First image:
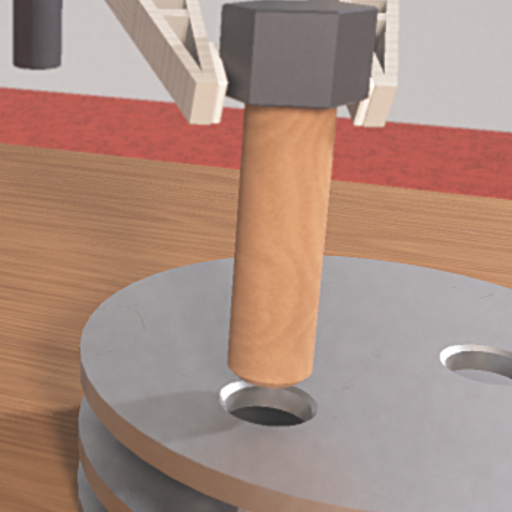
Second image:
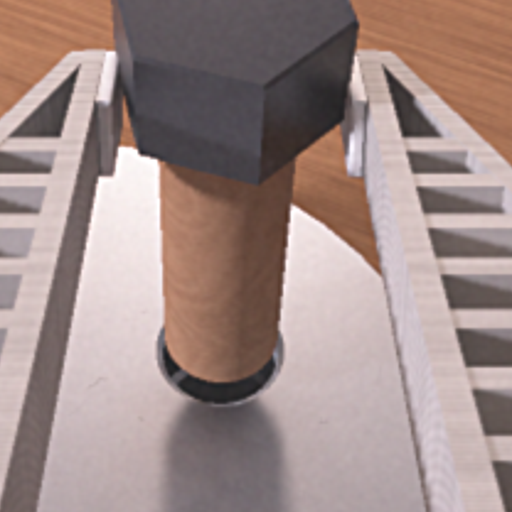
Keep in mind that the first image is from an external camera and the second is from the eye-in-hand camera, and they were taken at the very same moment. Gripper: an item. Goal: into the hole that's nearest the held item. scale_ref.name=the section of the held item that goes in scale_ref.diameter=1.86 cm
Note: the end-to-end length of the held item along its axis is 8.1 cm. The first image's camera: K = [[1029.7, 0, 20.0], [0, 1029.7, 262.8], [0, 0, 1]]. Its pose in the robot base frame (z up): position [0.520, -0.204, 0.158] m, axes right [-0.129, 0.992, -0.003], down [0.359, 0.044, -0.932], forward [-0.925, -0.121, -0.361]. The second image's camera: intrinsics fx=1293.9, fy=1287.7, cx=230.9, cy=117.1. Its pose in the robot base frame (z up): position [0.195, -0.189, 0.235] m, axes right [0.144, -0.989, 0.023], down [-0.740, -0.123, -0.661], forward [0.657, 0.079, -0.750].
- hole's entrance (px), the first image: (268, 402)
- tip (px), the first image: (268, 373)
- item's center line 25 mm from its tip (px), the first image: (277, 269)
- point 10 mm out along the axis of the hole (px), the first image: (271, 362)
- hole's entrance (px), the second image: (220, 349)
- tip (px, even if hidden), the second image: (221, 336)
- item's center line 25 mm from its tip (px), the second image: (223, 254)
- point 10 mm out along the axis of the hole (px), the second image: (221, 317)
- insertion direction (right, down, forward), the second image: [-0.02, 0.66, 0.75]
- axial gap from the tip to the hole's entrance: 6.4 mm
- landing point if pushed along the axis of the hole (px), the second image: (220, 356)
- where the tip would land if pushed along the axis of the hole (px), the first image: (266, 399)
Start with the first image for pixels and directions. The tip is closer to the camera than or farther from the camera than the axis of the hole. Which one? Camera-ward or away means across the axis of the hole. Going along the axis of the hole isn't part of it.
farther
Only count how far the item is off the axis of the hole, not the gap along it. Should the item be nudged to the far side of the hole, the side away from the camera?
No
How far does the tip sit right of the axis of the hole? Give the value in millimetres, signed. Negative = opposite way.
-0.5
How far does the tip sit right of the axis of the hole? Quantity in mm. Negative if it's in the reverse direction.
-0.5
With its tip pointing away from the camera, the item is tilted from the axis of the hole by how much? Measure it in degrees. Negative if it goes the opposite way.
-2
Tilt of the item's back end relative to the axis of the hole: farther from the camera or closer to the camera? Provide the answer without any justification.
farther
